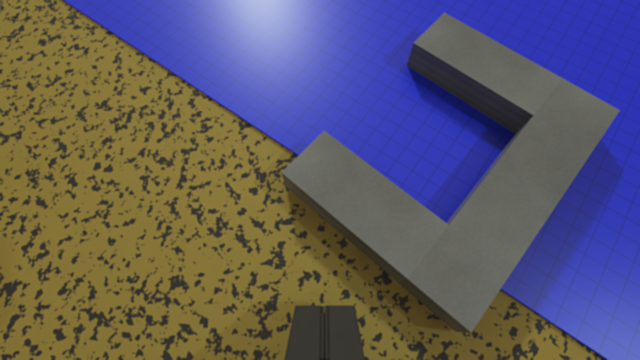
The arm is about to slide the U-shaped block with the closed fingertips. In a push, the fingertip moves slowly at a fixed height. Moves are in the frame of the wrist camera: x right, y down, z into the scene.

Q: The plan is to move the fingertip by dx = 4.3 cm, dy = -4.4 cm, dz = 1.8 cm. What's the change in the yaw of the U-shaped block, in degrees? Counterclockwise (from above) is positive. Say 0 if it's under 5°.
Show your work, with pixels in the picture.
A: The push goes from (325, 330) to (424, 208).
In the picture, it goes mostly up.
The center of mass is at (465, 160).
The push's line passes through the center of mass.
Pushing up, through the center of mass, slides it with almost no turn.
Answer: 0
